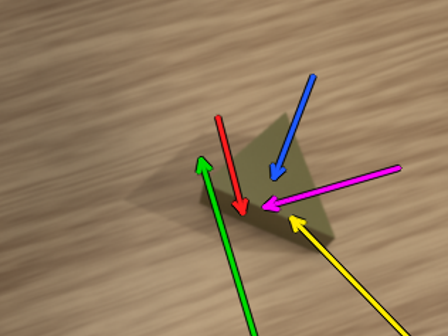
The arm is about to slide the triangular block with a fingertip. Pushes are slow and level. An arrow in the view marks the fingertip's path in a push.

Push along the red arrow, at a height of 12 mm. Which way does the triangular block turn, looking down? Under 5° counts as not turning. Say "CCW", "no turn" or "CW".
CCW

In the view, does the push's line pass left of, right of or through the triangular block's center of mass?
Left of it

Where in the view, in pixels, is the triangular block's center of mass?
(269, 186)

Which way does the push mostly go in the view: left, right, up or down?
down

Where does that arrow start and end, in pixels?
From (217, 117) to (242, 212)
